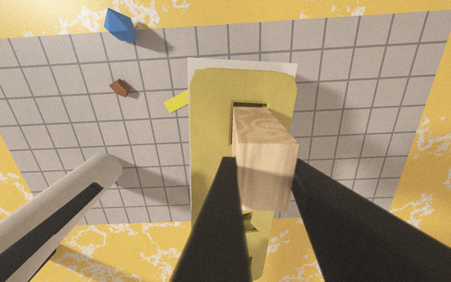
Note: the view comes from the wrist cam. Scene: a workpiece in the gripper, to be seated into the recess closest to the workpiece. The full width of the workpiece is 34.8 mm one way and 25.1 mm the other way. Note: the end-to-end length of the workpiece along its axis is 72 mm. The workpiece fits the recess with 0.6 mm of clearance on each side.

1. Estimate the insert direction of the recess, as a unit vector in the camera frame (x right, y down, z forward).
[0.01, -0.38, 0.93]

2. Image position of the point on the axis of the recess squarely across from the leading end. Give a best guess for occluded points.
[248, 126]

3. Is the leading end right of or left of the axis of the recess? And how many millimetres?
Left, 0.8 mm

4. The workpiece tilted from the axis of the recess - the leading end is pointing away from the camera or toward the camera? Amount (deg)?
0°

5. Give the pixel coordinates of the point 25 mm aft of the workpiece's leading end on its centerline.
[252, 140]

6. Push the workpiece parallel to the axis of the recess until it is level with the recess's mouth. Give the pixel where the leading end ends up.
[247, 127]

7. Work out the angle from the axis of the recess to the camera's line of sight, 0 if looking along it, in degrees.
18°

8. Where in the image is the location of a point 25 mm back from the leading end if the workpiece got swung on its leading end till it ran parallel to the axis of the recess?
[252, 140]

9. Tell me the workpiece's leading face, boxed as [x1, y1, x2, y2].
[231, 106, 266, 149]

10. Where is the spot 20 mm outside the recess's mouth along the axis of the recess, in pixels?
[251, 133]

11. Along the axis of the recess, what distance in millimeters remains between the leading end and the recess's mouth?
Unclear at this size: about 1 to 17 mm. A closer look would settle it.

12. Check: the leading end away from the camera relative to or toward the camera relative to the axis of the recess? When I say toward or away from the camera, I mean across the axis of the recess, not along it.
Away

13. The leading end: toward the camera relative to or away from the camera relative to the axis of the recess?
Away

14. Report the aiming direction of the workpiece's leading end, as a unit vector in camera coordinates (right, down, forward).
[0.01, -0.38, 0.93]

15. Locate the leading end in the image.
[248, 128]

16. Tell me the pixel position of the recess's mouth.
[248, 125]
